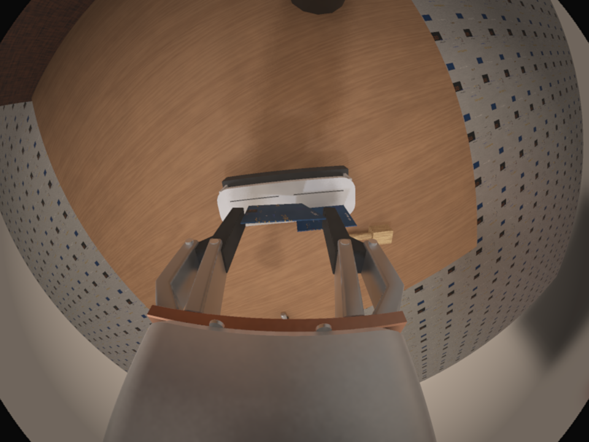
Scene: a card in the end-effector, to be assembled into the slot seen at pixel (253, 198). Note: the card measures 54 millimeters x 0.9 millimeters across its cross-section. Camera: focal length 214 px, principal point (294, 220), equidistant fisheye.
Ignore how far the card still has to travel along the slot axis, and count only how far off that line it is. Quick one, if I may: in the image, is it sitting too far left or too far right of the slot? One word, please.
right
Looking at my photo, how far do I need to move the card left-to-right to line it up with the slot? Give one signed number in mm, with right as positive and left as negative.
-23 mm
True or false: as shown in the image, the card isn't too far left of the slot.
True
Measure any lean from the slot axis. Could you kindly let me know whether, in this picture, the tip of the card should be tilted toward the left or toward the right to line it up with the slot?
The tip should be tilted toward the right.
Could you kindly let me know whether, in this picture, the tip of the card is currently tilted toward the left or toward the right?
The tip is tilted toward the left.
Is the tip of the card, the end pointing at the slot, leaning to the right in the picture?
No
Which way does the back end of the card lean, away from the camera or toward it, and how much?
Toward the camera, 15 degrees.
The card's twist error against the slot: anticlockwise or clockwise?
The twist error is clockwise.
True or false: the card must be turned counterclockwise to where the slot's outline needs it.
True
